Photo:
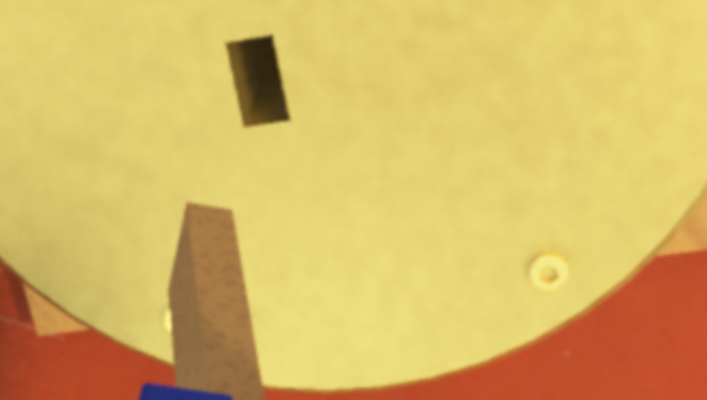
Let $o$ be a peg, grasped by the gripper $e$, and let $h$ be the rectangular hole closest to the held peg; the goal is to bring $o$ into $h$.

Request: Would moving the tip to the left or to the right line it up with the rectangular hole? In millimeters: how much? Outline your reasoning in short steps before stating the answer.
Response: Tip at [199, 250], rectangular hole at [257, 82]
Gap along the axis ≈ 43.1 mm
Pushed straight in, it lands at [259, 85]
Its miss has a component of 2.8 px to the right
Scale that way ≈ 9.25 px/mm
Offset = 2.8 / 9.25 = 0.3 mm
=> left, 0.3 mm
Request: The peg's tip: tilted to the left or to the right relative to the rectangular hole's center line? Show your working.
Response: Tip at [199, 250]
20 mm back along its center line: [213, 363]
If it were straight, that would be at [160, 358]
The difference has a component of 52.1 px to the right
At about 13.11 px/mm, that's 52.1 / 13.11 = 4.0 mm
Its rear end leans asin(4.0 / 20) = 12° that way, so its tip points to the left
=> left
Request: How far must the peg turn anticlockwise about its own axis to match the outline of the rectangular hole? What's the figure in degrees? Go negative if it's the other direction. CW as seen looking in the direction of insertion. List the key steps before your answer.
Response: Across its tip, its midline runs from [176, 246] to [222, 253]
Matched to the rectangular hole, that would run from [177, 255] to [222, 245]
So it's rolled about 24° clockwise
=> 24
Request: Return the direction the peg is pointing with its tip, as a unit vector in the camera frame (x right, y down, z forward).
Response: [-0.08, -0.50, 0.86]
